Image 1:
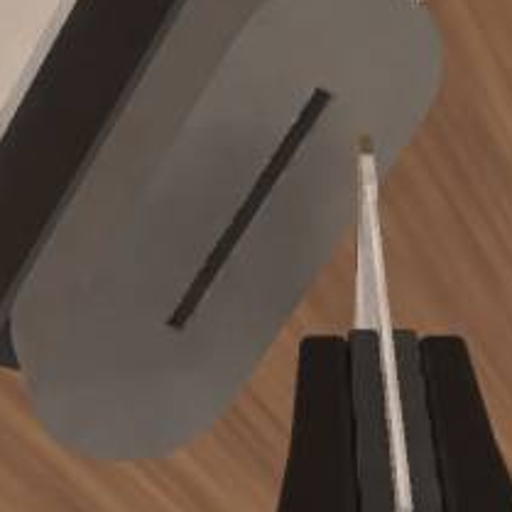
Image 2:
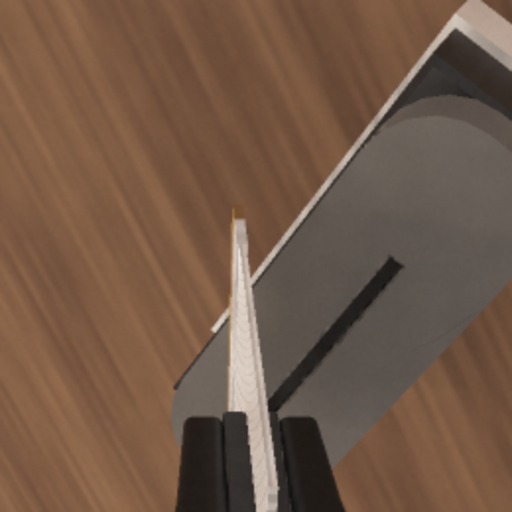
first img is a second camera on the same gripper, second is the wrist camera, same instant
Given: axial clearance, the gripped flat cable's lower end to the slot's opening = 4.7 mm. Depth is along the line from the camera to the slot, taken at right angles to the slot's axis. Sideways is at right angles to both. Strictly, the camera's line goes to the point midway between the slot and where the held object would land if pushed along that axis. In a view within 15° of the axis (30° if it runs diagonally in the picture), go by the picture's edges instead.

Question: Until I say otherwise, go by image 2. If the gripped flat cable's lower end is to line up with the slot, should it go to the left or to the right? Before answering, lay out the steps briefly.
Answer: Leading end at (234, 315), slot at (322, 347)
Gap along the axis ≈ 4.7 mm
Pushed straight in, it lands at (246, 300)
Its miss has a component of 79.1 px to the left
Scale that way ≈ 8.6 px/mm
Offset = 79.1 / 8.6 = 9.2 mm
=> right
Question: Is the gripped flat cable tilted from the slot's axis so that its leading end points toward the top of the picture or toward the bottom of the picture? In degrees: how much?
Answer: 5° up
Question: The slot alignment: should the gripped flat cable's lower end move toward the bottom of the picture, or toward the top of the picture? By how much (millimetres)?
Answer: 4.6 mm down
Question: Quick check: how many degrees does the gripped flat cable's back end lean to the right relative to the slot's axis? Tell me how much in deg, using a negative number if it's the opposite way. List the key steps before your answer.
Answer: Leading end at (234, 315)
10 mm back along its center line: (238, 360)
If it were straight, that would be at (205, 349)
The difference has a component of 31.4 px to the right
At about 9.38 px/mm, that's 31.4 / 9.38 = 3.3 mm
Its back end leans asin(3.3 / 10) = 19° that way, so its leading end points to the left
=> 19
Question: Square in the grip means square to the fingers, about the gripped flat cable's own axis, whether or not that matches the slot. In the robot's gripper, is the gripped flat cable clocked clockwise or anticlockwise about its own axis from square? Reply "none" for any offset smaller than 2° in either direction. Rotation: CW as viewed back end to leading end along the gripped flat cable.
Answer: none
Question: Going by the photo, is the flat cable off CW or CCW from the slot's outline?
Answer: It's off 33° CCW.
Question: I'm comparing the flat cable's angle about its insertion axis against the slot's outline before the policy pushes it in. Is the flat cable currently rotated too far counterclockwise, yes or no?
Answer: Yes.
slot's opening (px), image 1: (247, 214)
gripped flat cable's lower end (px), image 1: (360, 264)
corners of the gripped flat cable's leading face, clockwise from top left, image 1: (358, 135), (370, 135), (362, 381), (351, 381)
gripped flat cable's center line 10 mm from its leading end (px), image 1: (365, 323)
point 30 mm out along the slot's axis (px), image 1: (375, 426)
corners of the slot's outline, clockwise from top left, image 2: (390, 257), (402, 267), (262, 428), (251, 419)
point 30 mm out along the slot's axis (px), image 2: (249, 475)
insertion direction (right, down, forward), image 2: [0.34, -0.40, 0.85]
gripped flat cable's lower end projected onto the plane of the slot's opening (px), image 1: (341, 237)
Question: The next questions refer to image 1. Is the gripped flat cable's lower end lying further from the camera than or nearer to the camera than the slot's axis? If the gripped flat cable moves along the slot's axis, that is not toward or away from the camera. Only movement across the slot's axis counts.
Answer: further
